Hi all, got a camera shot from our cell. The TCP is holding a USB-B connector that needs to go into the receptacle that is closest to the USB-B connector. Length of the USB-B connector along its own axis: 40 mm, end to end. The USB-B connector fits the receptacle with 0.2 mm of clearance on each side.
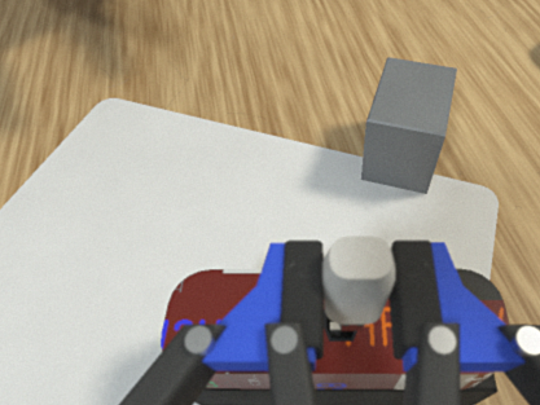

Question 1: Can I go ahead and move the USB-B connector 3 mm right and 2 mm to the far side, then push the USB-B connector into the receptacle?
No. That move goes the wrong way. Tilt the USB-B connector's rear end 3 deg to the far side, pivoting on its tip. Move the USB-B connector 3 mm left and 2 mm to the far side. Then guide it straight in.
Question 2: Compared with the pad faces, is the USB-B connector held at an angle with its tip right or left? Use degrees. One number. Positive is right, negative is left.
0
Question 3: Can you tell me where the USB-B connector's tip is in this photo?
[351, 316]
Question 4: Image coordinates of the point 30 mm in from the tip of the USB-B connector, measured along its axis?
[357, 276]
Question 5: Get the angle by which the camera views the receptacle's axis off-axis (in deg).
18 deg
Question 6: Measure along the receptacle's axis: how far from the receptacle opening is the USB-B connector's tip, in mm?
13 mm
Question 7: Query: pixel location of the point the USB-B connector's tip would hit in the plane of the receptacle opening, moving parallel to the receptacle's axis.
[349, 332]
